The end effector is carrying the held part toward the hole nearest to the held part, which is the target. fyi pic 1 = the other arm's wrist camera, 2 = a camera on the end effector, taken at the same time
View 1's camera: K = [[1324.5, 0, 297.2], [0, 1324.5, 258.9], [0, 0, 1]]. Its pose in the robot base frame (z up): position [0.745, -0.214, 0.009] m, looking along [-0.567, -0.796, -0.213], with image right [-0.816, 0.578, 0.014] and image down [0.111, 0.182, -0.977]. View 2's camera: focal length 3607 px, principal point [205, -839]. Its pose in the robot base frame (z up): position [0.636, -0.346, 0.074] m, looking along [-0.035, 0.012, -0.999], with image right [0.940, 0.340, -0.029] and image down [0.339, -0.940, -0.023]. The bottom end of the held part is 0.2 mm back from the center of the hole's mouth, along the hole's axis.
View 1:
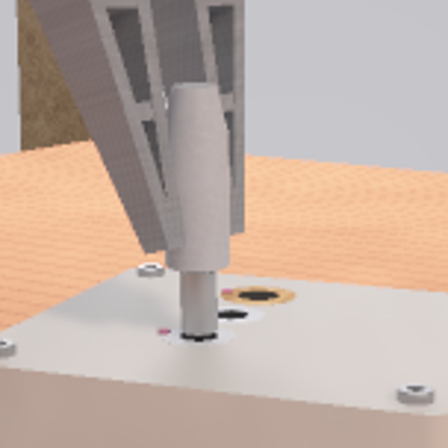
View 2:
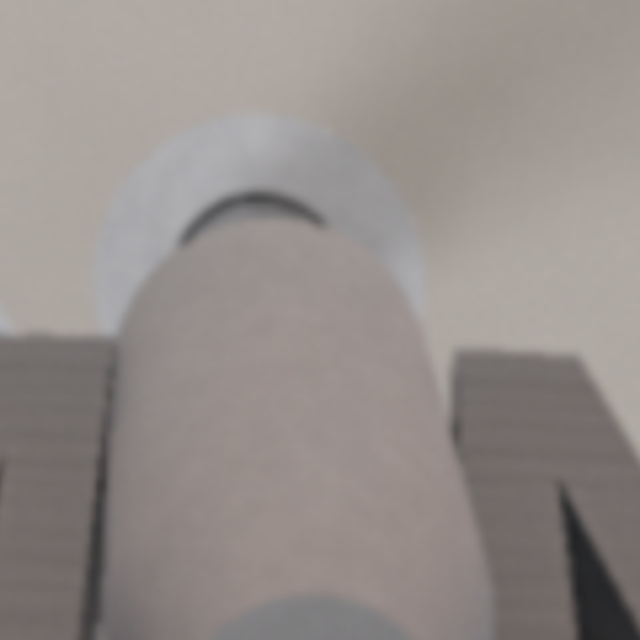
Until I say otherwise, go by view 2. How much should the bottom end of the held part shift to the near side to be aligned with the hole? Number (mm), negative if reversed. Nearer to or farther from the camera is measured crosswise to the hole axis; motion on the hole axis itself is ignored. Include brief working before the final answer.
View 2: tip at [258, 279], hole at [258, 280]
View 1: tip at [199, 334], hole at [199, 336]
Let g be the gap along the axis, d the offset away from view 2's camera, and s the offset to the right in view 2
s ≈ 0.0 mm
In view 2 it looks 0.0 mm out along the axis: 0.27 g + 0.96 d = 0.0
In view 1 it looks 0.2 mm out along the axis: 0.96 g + 0.18 d - 0.2 s = 0.2
Solving: g = 0.2 mm, d = -0.1 mm
Answer: -0.1
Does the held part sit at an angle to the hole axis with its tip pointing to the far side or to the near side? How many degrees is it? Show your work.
If it were straight, the held part would be seen about 16° from end-on
It's seen about 15° from end-on
Its tail end leans 16 - 15 = 1° to the near side, so its tip points to the far side
Answer: far side, 1°
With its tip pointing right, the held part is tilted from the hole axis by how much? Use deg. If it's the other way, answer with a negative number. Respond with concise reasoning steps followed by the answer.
Tip at [258, 279]
30 mm back along its center line: [297, 614]
If it were straight, that would be at [240, 630]
The difference has a component of 56.1 px right
At about 40.86 px/mm, that's 56.1 / 40.86 = 1.4 mm
Its tail end leans asin(1.4 / 30) = 3° that way, so its tip points left
Answer: -3
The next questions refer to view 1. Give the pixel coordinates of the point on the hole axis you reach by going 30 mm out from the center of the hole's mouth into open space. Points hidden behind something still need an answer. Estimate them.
[198, 136]
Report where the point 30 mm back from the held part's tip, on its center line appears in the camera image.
[195, 136]
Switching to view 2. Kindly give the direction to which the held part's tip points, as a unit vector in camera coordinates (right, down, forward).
[-0.02, 0.04, 1.00]
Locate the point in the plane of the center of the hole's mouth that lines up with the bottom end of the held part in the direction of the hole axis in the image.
[258, 277]
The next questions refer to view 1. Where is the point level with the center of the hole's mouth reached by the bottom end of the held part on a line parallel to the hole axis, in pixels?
[199, 336]
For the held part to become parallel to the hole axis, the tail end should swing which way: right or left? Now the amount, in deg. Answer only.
right, 1°
